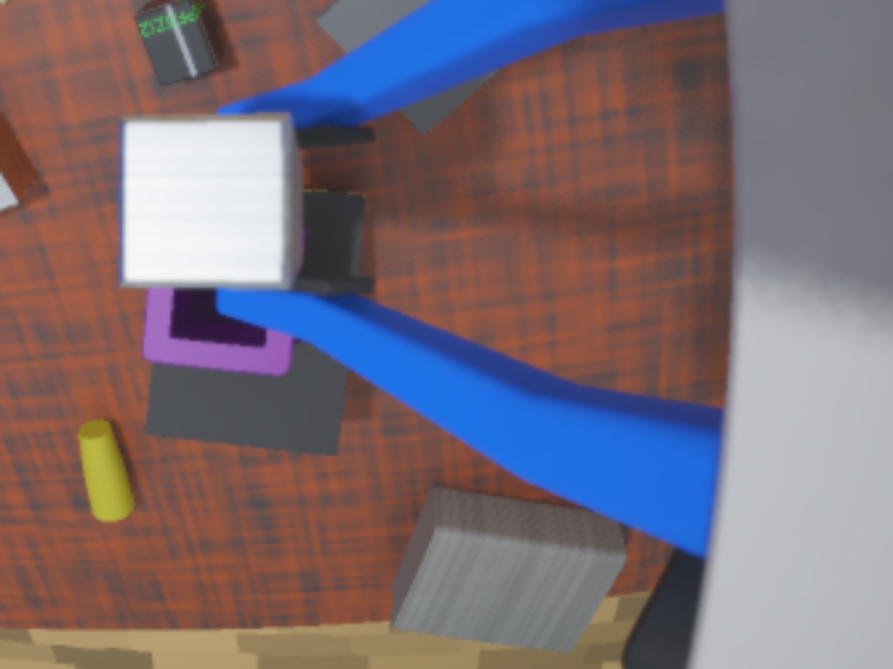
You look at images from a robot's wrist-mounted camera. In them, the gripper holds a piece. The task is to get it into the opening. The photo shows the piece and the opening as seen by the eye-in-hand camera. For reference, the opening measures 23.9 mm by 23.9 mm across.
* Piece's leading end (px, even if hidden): x=256, y=214
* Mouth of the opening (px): x=221, y=294
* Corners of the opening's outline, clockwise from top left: x=177, y=241, x=274, y=250, x=265, y=348, x=168, y=338
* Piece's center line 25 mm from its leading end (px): x=248, y=212
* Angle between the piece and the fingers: 36°
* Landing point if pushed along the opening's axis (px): x=259, y=214
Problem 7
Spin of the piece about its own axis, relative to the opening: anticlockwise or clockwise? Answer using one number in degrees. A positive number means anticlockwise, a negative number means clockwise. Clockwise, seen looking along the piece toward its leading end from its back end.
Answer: 5
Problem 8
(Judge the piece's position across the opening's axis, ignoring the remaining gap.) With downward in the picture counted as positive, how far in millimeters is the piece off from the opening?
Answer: -19.5 mm
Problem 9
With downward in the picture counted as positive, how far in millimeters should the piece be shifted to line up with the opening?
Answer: +19.5 mm
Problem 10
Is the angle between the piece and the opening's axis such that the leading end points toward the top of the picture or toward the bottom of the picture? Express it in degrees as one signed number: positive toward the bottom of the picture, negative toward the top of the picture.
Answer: 1
